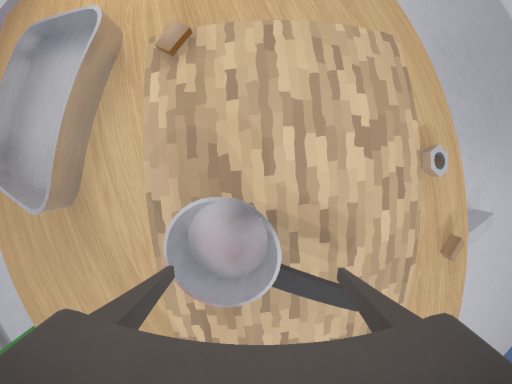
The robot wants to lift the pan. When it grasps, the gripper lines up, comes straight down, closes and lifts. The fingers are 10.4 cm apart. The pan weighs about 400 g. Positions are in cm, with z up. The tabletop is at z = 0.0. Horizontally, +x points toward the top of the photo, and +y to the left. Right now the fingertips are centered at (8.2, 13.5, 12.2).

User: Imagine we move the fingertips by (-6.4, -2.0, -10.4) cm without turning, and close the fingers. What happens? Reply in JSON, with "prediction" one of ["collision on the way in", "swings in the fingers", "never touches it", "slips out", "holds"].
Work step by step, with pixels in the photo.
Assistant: Open fingertips: (228, 283) and (317, 282)
Their height above the table: 1.8 cm
Way in: a finger hits the pan at (324, 293).
Answer: {"prediction": "collision on the way in"}

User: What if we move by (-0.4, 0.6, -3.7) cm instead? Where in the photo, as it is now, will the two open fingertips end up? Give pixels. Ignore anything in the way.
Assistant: (183, 255) and (314, 257)

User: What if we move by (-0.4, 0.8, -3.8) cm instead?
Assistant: (181, 255) and (311, 258)

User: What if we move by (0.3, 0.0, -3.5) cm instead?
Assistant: (189, 248) and (323, 250)

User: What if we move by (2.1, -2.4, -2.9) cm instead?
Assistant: (216, 230) and (355, 229)
